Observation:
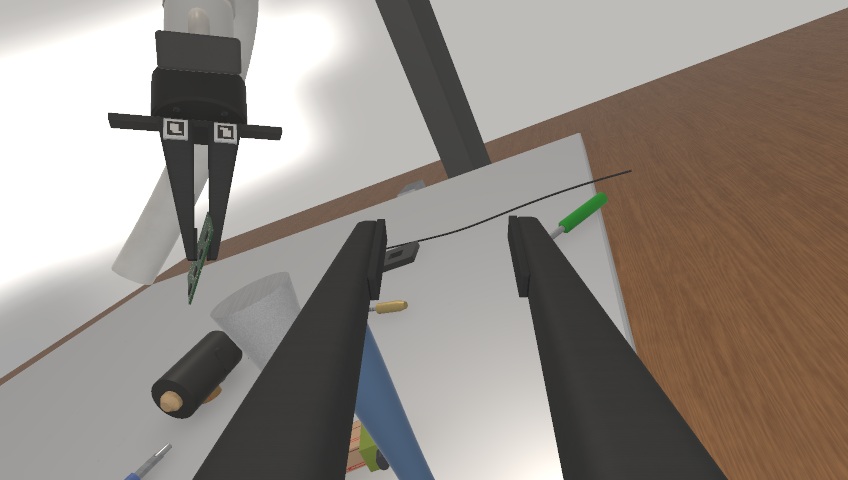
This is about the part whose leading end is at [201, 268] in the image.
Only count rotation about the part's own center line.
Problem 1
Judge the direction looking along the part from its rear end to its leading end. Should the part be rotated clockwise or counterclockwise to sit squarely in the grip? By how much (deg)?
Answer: clockwise, 15°
